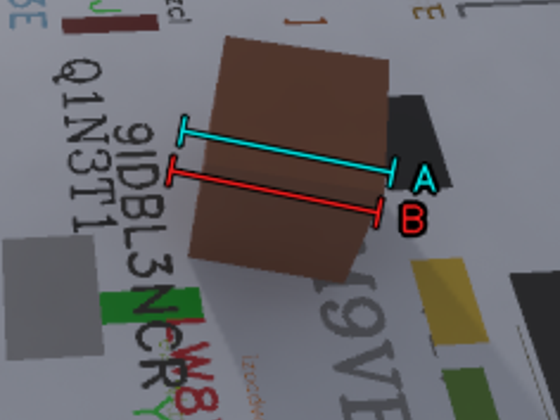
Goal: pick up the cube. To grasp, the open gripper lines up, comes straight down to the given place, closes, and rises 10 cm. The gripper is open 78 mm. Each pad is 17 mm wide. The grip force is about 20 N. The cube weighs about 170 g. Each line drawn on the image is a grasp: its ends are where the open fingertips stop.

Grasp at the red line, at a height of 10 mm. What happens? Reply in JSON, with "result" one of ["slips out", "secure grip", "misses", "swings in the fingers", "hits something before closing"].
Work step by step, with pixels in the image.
Open fingertips: (170, 170) and (378, 212)
Way in: clear.
The fingers overlap it by 47 mm from their tips.
Width at the pads: 58 mm
Once gripped, the pads press on it head-on.
Weight: about 170 g
Center of mass: (285, 161), 1 mm horizontally from the middle of where it's gripped
The pads can hold that.
Answer: {"result": "secure grip"}
